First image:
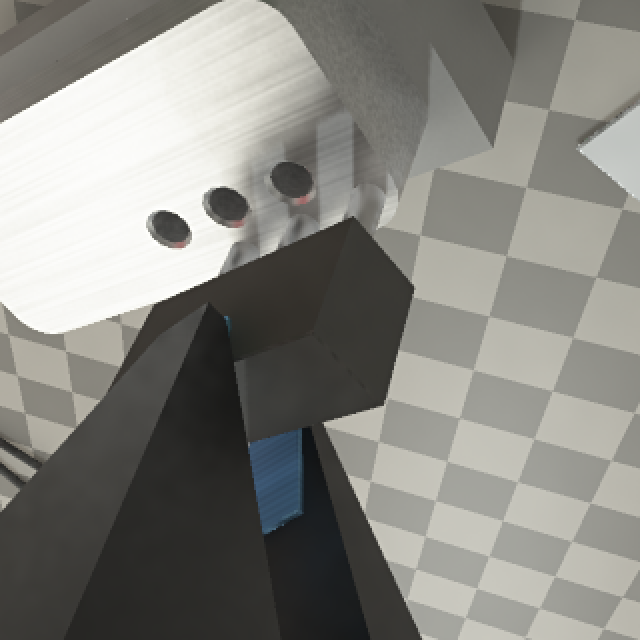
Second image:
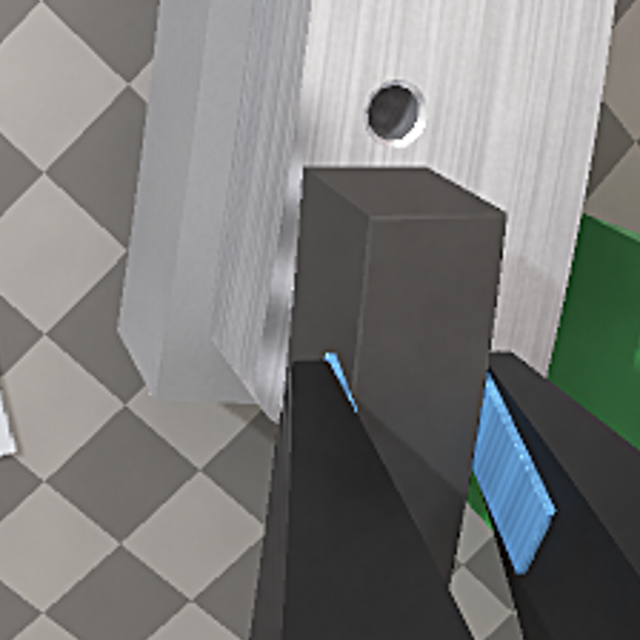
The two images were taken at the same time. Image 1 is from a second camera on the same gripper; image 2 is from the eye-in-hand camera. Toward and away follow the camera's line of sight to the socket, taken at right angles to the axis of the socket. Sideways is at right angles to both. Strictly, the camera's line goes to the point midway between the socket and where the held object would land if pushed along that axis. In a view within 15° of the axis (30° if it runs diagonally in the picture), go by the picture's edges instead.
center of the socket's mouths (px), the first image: (226,207)
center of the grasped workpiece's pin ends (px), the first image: (304,226)
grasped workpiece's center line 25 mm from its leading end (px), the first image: (252,352)
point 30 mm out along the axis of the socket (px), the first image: (145,350)
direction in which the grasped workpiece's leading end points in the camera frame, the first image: [0.29, -0.65, 0.70]
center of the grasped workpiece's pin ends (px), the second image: (307,298)
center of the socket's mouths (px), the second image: (379,218)
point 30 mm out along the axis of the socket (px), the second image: (499,301)
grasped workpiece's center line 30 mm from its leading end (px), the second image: (400,400)
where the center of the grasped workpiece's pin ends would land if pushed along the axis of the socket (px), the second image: (306,298)
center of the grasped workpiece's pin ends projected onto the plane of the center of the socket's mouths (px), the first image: (304,225)
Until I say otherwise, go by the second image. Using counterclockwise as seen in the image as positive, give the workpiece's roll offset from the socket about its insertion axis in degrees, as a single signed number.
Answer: 5
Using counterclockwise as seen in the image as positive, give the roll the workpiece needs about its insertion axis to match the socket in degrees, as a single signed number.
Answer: -5
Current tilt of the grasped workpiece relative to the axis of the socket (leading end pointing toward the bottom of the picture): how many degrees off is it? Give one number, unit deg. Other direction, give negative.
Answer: 0
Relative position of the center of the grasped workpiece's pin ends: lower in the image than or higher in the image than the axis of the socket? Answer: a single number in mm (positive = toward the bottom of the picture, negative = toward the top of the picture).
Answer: 9.0
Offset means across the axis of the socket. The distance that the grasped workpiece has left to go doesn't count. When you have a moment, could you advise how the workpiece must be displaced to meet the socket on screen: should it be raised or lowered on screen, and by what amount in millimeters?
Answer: Raised, 9.0 mm
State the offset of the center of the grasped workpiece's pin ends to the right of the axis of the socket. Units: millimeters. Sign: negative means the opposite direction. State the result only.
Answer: -8.0
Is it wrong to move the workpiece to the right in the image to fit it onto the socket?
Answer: No
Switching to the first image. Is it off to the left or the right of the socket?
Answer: right
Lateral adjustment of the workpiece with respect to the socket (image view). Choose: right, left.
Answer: Left
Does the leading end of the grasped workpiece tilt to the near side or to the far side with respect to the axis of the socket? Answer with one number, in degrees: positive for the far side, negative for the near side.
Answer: -1
